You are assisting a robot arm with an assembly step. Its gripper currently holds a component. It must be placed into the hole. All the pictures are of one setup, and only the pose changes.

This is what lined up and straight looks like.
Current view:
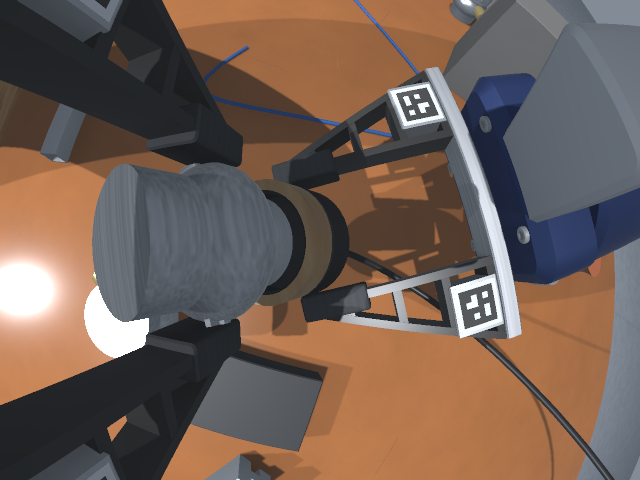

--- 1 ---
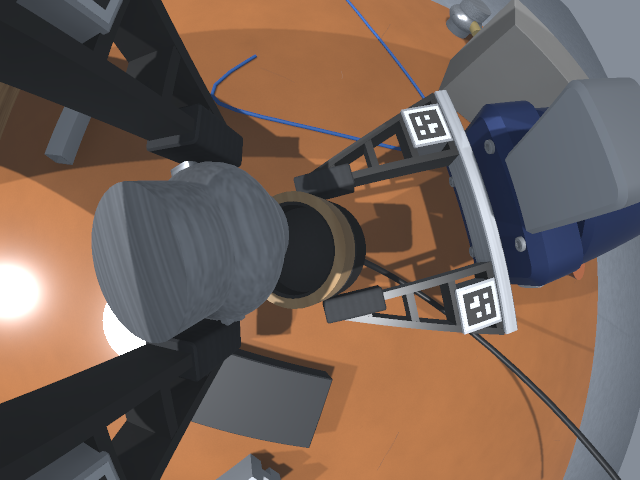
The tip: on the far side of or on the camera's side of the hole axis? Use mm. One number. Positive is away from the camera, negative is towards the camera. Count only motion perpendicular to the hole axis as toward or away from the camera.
6.6

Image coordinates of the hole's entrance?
[289, 250]

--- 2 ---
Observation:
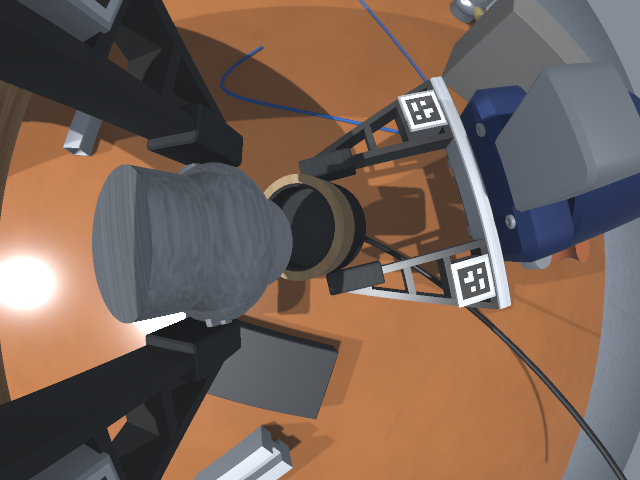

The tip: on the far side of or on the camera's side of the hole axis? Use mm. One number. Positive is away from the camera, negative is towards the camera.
0.1

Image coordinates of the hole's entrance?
[294, 227]

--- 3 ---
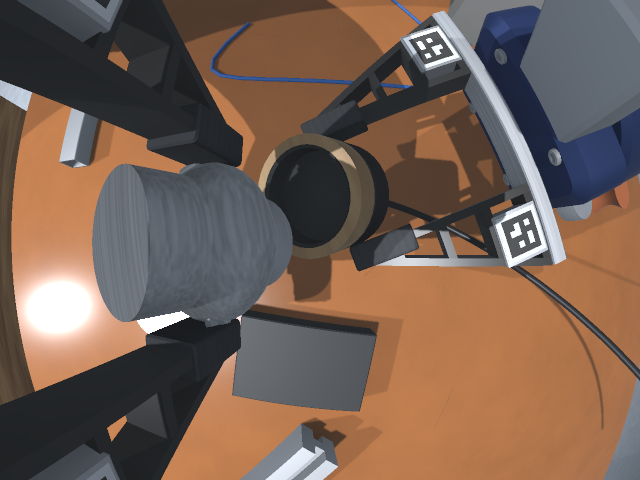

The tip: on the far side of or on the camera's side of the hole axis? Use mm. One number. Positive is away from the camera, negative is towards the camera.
10.6

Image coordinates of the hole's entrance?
[303, 196]

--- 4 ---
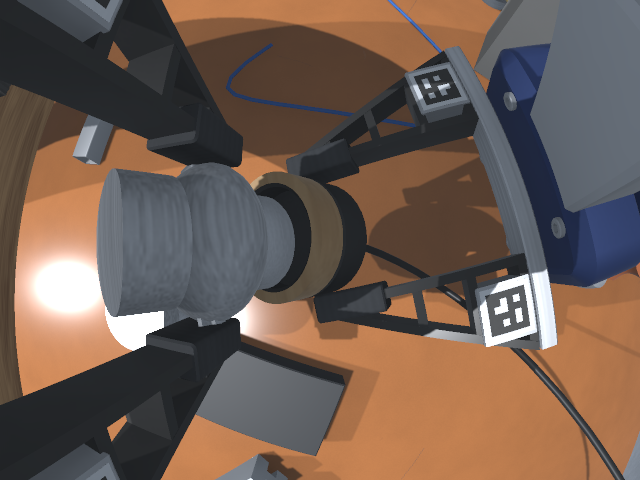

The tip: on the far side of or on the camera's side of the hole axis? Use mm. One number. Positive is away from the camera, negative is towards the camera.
1.5

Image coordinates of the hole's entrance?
[268, 237]

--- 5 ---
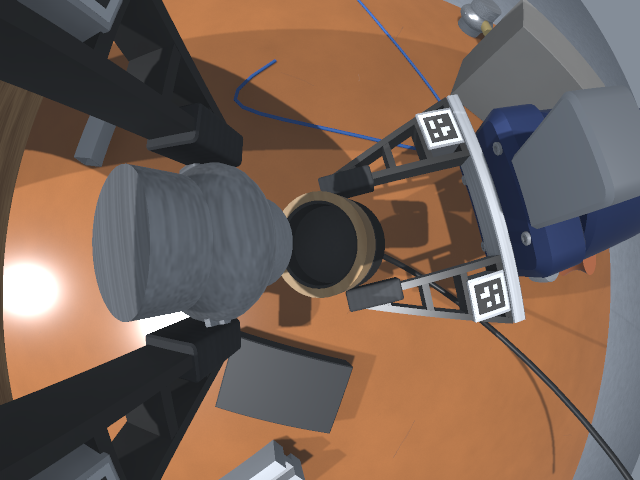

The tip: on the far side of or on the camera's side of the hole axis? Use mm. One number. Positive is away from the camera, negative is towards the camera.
6.1

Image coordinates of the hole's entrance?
[315, 244]

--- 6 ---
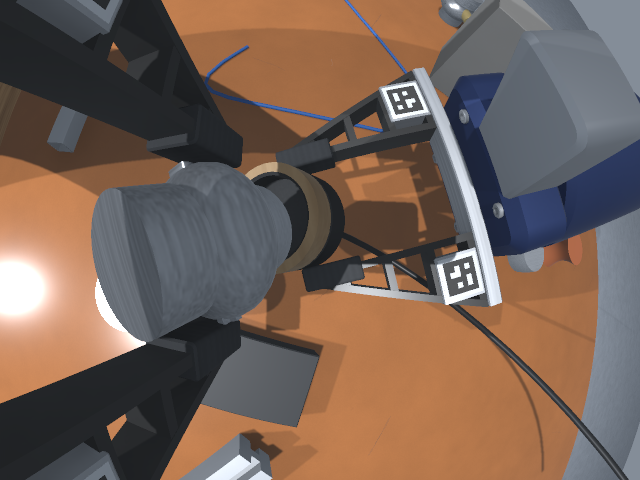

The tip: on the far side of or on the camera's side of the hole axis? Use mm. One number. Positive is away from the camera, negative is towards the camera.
-4.5

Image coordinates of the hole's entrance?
[267, 217]

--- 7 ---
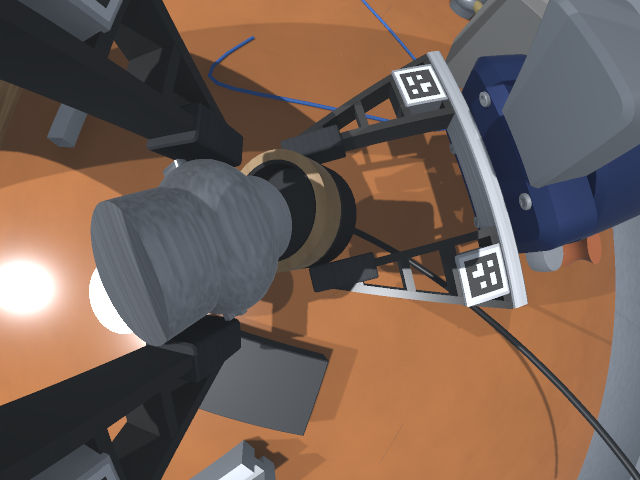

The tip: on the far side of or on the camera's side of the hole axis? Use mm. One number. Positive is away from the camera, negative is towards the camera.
1.2

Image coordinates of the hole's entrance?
[270, 209]
